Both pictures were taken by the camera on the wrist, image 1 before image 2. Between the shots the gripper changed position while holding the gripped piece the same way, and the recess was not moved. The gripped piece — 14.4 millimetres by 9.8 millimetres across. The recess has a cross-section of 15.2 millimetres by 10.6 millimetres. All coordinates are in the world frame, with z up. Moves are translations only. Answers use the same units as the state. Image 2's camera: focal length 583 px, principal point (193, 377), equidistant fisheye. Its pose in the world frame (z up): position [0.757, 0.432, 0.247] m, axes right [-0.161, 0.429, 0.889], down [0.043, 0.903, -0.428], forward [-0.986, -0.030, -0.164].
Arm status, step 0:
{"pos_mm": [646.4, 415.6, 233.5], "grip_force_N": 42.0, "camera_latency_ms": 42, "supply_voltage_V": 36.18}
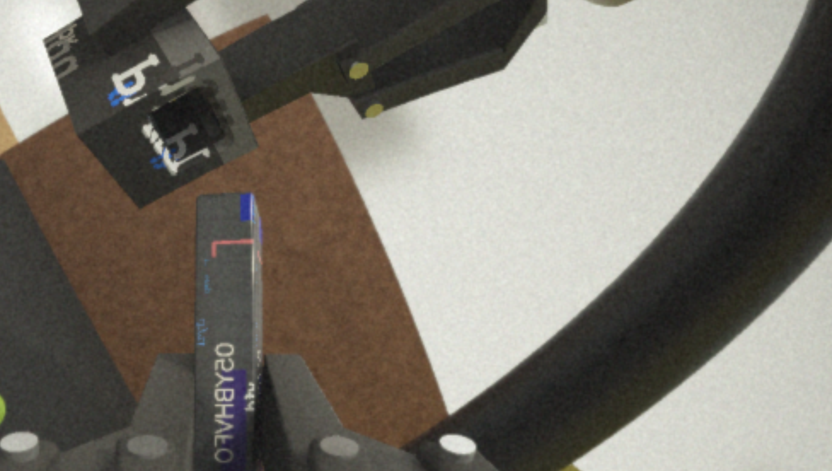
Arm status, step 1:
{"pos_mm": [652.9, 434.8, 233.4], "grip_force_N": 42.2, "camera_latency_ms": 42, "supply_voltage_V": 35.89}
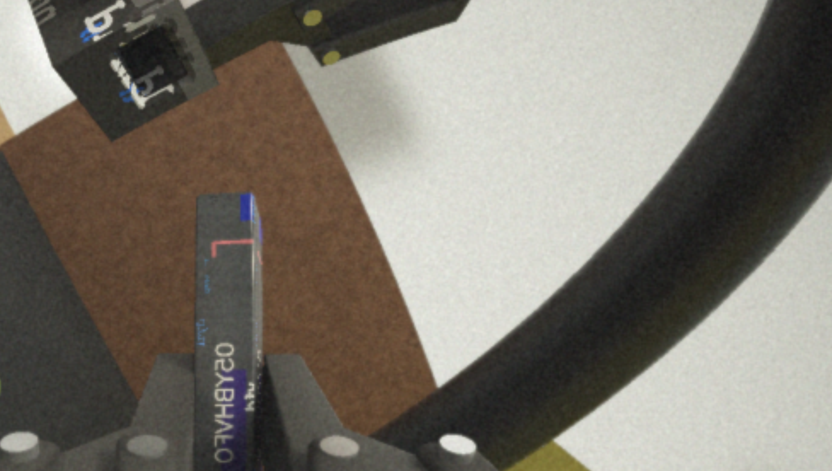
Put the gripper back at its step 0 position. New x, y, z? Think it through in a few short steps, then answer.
Now at [652.9, 434.8, 233.4]
Move by [-6.5, -19.2, 0.1]
x: 652.9 - 6.5 = 646.4
y: 434.8 - 19.2 = 415.6
z: 233.4 + 0.1 = 233.5
Answer: [646.4, 415.6, 233.5]
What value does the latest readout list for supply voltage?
35.89 V
